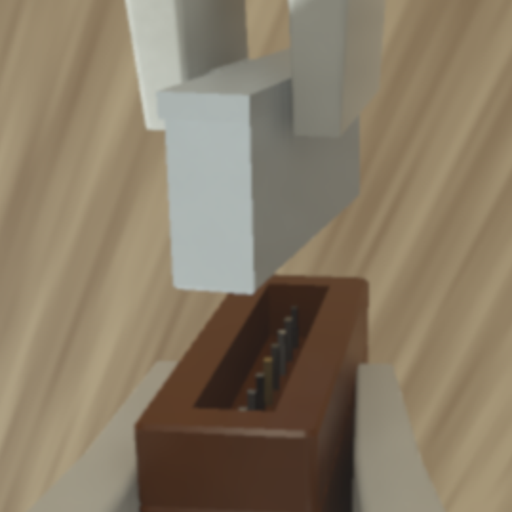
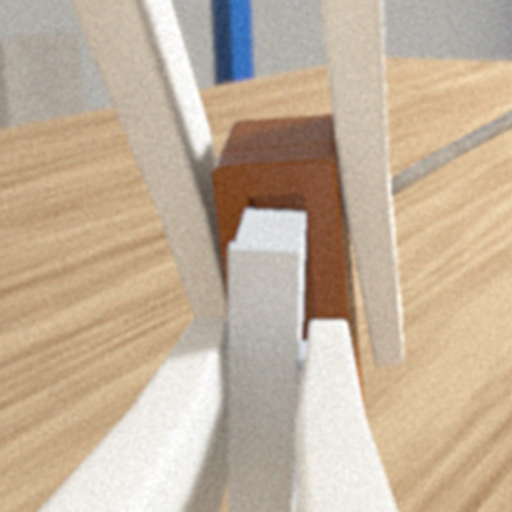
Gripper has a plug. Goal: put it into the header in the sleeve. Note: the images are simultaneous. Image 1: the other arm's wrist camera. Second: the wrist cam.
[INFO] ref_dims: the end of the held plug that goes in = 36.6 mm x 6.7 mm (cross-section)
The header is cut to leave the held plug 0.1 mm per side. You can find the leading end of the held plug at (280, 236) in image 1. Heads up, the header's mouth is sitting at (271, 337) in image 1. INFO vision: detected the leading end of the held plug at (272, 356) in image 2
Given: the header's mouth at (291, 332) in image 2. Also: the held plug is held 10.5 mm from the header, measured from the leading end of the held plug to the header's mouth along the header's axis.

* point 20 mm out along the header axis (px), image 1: (266, 130)
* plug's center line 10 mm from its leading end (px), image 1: (278, 128)
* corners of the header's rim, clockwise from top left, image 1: (268, 283), (330, 285), (274, 411), (191, 408)
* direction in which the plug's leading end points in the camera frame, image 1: [-0.01, 0.94, 0.35]
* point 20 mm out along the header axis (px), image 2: (280, 405)
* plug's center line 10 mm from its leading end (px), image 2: (266, 394)
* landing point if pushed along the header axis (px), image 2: (279, 321)
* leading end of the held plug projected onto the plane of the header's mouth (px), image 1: (282, 344)

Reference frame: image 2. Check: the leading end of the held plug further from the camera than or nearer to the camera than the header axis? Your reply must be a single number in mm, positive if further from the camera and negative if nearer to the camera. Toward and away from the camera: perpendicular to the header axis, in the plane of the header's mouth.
-1.3

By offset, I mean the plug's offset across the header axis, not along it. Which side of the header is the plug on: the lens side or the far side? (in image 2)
the lens side

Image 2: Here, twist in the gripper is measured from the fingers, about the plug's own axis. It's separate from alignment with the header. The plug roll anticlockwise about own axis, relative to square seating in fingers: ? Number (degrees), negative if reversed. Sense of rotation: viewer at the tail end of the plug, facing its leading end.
-2

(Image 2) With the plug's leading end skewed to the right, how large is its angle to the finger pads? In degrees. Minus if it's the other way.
0

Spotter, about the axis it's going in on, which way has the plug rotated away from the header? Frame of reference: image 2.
Clockwise

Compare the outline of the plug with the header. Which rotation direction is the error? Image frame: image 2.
Clockwise
